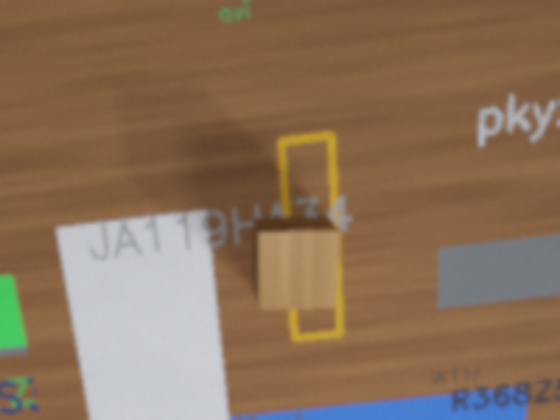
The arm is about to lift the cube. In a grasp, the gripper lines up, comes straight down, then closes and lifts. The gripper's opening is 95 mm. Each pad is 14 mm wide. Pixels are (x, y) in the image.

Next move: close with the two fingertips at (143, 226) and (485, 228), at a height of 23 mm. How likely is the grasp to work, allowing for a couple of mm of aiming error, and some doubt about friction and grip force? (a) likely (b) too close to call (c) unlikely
b
